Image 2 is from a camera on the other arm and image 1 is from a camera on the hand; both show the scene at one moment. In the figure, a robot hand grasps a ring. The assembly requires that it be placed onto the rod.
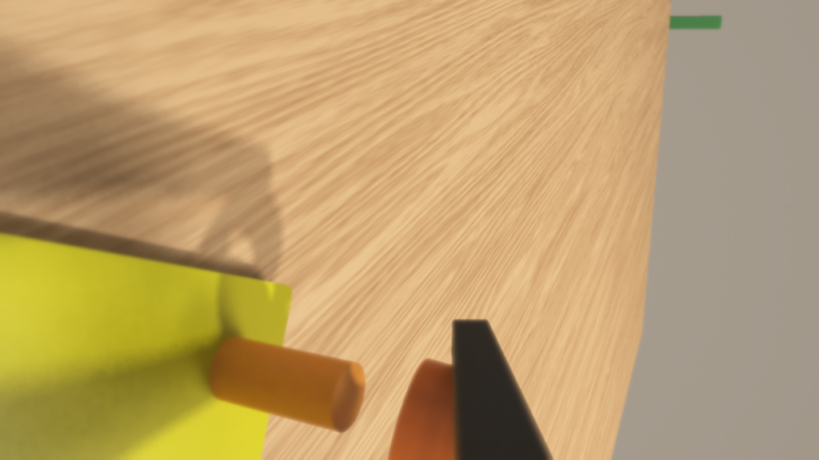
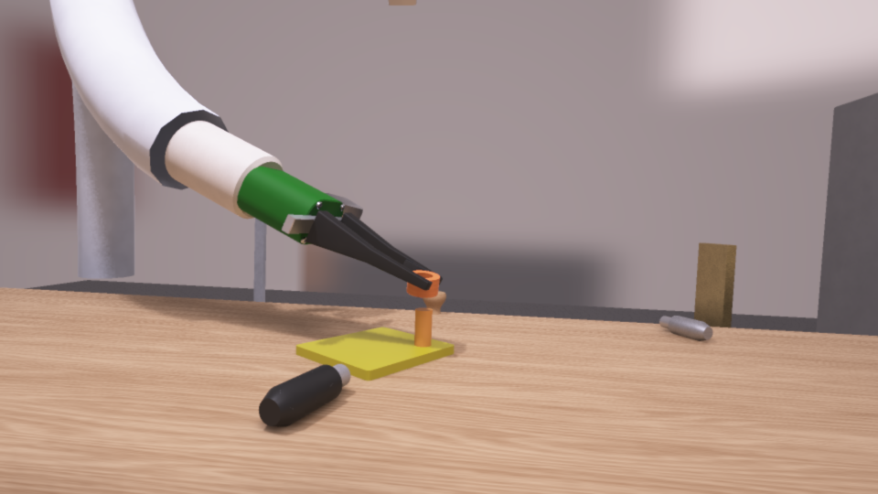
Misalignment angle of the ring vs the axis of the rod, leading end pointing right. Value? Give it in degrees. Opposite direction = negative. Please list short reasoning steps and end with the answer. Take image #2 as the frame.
Leading end at [422, 292]
10 mm back along its center line: [423, 278]
If it were straight, that would be at [422, 278]
The difference has a component of 1.1 px right
At about 1.46 px/mm, that's 1.1 / 1.46 = 0.8 mm
Its tail end leans asin(0.8 / 10) = 5° that way, so its leading end points left
Answer: -5

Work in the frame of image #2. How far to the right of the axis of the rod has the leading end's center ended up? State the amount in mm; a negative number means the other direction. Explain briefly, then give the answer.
Leading end at [422, 292], rod at [423, 309]
Gap along the axis ≈ 11.8 mm
Pushed straight on, it lands at [421, 309]
Its miss has a component of 2.4 px left
Scale that way ≈ 1.45 px/mm
Offset = 2.4 / 1.45 = 1.7 mm
Answer: -1.7

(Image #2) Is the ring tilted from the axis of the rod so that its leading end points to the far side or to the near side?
Far side

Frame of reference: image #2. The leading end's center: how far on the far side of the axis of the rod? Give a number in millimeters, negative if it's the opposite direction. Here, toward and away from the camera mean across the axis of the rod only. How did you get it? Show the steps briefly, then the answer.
Image #2: leading end at [422, 292], rod at [423, 309]
Image #1: leading end at [409, 423], rod at [349, 397]
Let g be the gap along the axis, d the offset away from image #2's camera, and s the offset to the right in image #2
s ≈ -1.7 mm
In image #2 it looks 11.4 mm out along the axis: 0.98 g + 0.19 d = 11.4
In image #1 it looks 1.8 mm across the axis (down is positive): -0.64 d - 0.77 s = 1.8
Solving: g = 11.8 mm, d = -0.8 mm
Answer: -0.8
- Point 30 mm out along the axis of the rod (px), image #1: [521, 438]
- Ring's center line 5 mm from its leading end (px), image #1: [438, 432]
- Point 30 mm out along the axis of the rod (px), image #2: [425, 266]
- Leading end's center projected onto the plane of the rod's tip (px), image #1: [345, 407]
